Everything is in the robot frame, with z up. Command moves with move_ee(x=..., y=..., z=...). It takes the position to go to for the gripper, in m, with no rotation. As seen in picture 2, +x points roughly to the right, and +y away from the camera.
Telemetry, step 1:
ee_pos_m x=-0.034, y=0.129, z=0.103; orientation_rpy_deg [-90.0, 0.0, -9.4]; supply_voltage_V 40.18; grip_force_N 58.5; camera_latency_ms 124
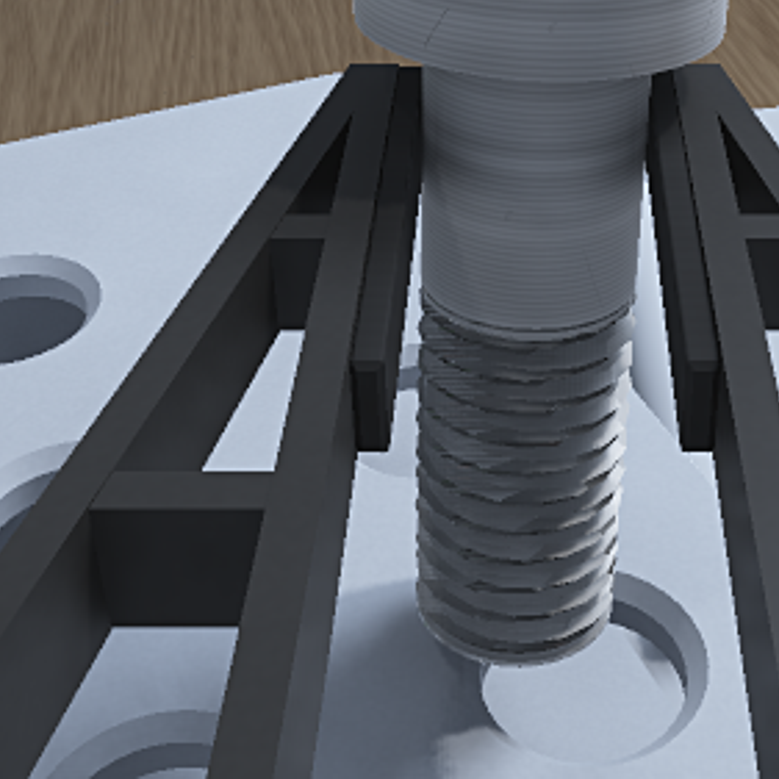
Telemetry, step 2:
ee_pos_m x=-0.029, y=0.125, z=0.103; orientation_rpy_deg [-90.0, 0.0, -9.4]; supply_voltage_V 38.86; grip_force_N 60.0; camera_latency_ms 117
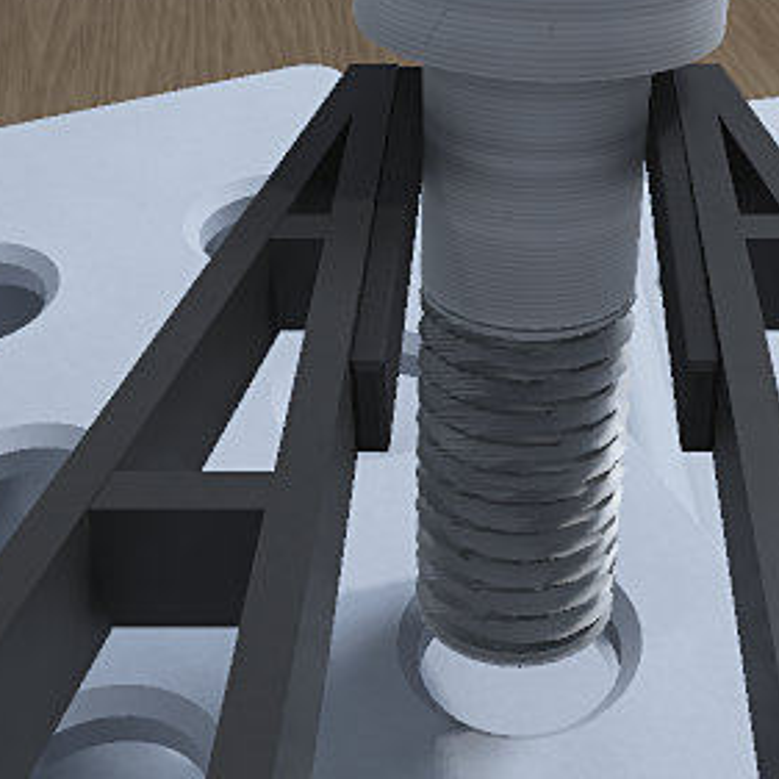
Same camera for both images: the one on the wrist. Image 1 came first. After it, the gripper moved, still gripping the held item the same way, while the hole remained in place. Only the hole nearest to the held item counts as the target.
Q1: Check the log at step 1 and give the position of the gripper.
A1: x=-0.034, y=0.129, z=0.103
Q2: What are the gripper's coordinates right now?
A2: x=-0.029, y=0.125, z=0.103
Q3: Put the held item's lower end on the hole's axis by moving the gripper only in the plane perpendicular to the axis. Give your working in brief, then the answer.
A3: Now at x=-0.029, y=0.125, z=0.103
Move by x=0.000, y=-0.001, z=0.000
x: -0.029 + 0.000 = -0.029
y: 0.125 - 0.001 = 0.124
z: 0.103 + 0.000 = 0.103
Answer: move_ee(x=-0.029, y=0.124, z=0.103)
